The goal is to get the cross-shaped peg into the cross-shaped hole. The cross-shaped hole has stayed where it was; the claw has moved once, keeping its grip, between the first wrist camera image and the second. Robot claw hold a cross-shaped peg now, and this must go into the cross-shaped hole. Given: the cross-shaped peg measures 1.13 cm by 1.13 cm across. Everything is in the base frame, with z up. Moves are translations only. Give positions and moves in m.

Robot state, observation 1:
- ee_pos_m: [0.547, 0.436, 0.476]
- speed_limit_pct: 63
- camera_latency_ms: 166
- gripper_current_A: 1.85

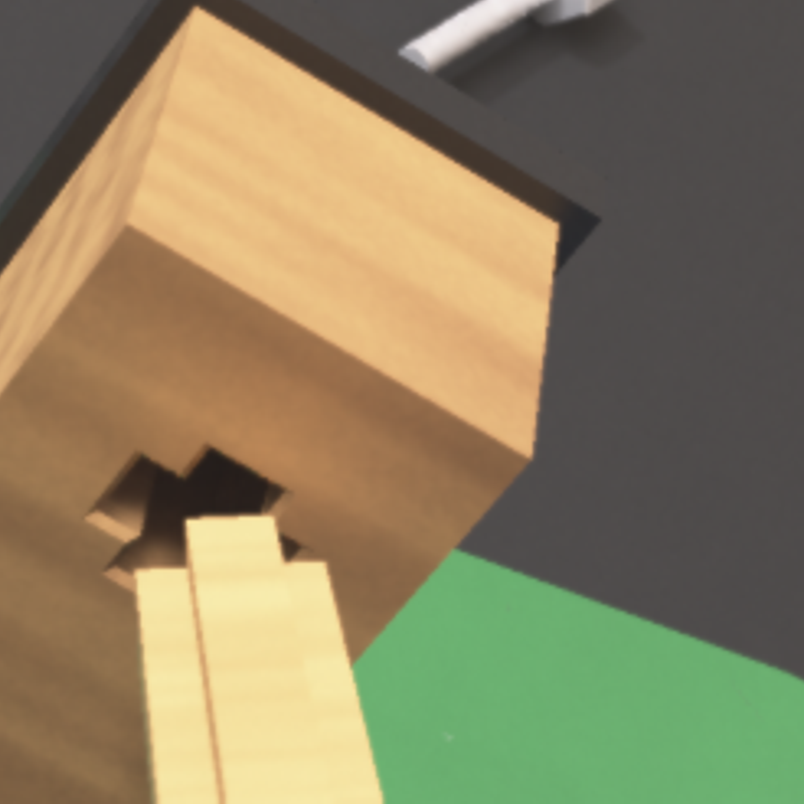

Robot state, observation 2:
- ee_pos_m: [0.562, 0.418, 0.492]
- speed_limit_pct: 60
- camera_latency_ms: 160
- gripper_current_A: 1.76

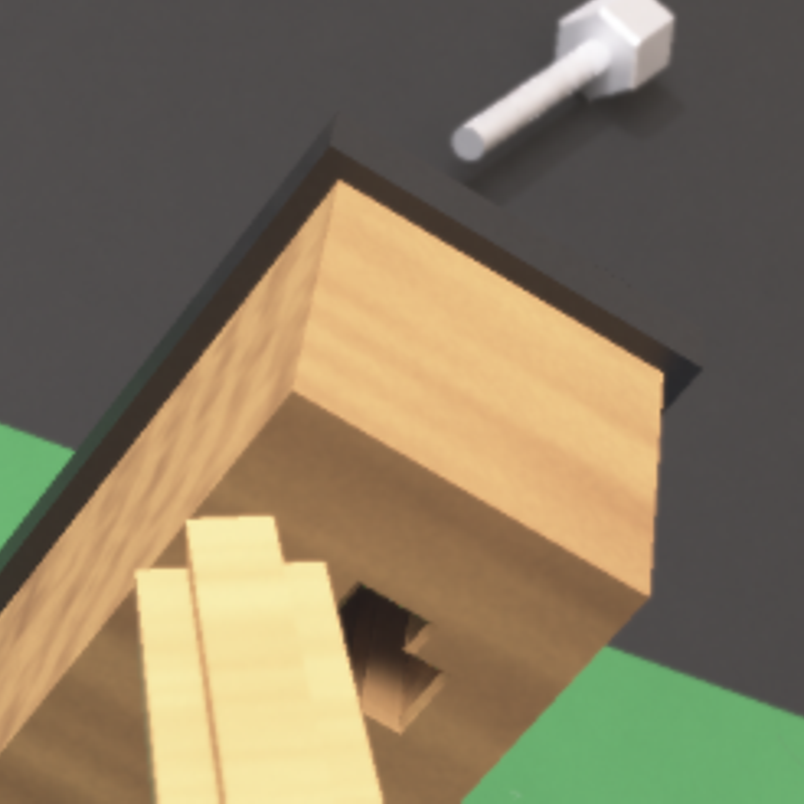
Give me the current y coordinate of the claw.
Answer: 0.418 m
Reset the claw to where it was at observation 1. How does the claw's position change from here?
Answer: [-0.015, 0.018, -0.016]
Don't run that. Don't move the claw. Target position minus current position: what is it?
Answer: [0.000, 0.000, 0.000]
